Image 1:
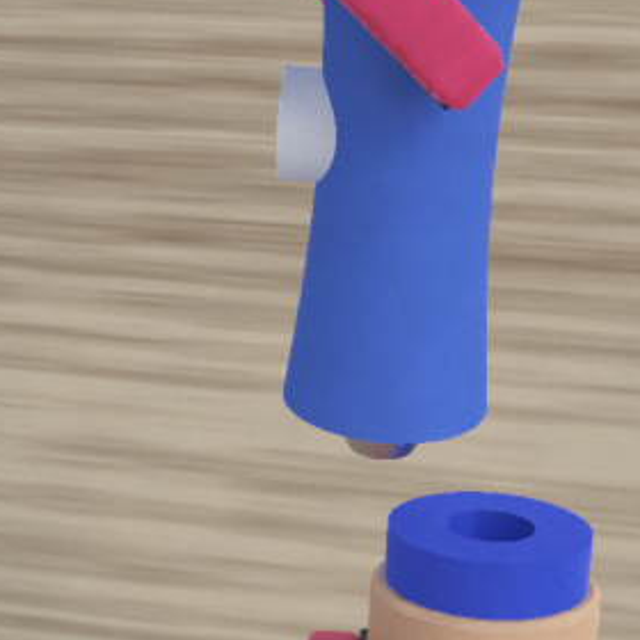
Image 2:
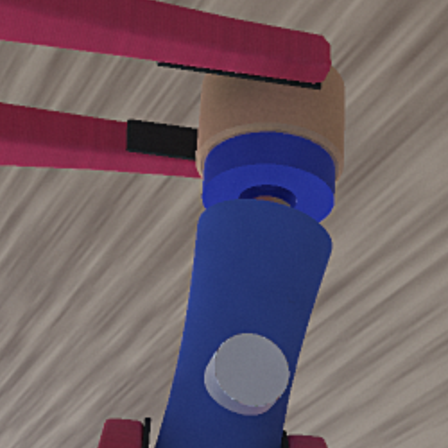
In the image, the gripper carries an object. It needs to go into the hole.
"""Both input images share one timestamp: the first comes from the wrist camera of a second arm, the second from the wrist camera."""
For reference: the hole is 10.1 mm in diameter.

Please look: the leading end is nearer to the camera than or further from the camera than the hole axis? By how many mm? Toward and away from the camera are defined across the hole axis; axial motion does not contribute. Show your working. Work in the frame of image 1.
Image 1: leading end at [380, 445], hole at [490, 525]
Image 2: leading end at [270, 208], hole at [267, 200]
Let g be the gap along the axis, d the offset away from image 1's camera, and s the offset to the right in image 1
s ≈ -12.5 mm
In image 1 it looks 7.6 mm out along the axis: 0.94 g + 0.34 d + 0.01 s = 7.6
In image 2 it looks 0.5 mm across the axis (right is positive): 0.96 d - 0.28 s = 0.5
Solving: g = 9.3 mm, d = -3.1 mm
So: 3.1 mm nearer
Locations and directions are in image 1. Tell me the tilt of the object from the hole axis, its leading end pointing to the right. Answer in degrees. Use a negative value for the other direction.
-2
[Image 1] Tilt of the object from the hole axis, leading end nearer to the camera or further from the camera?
further
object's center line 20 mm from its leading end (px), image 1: [396, 268]
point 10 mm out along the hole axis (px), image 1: [497, 439]
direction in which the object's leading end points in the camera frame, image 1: [-0.08, 0.89, 0.45]
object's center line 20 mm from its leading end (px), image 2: [246, 317]
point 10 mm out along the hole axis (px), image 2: [265, 250]
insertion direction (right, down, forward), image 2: [0.08, -0.89, 0.45]
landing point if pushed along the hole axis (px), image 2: [272, 159]
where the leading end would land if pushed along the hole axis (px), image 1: [376, 527]
